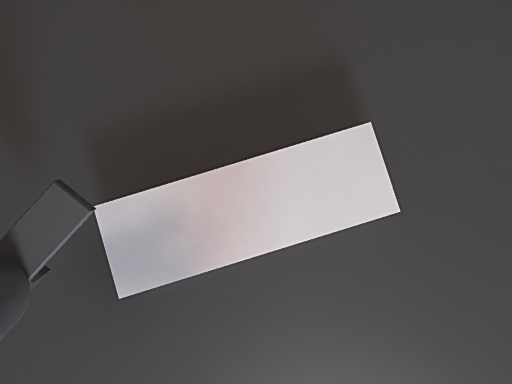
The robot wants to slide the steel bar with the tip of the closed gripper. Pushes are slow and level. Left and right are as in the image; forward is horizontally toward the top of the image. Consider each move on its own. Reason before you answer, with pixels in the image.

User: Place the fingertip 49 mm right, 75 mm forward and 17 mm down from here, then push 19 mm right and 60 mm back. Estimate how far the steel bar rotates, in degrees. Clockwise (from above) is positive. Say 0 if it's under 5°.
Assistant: Center of mass: (247, 209)
Path: (159, 108) to (196, 232)
Looking along the push, its line passes 26 mm right of the center of mass.
Pushing on the right turns it counterclockwise.
Answer: -26

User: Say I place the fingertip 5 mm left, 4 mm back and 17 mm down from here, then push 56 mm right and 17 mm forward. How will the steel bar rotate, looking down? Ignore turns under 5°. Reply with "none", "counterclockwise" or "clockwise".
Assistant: Center of mass: (247, 209)
Path: (42, 272) to (161, 235)
The line of the push goes through the center of mass.
That leaves almost no lever to turn it.
Answer: none
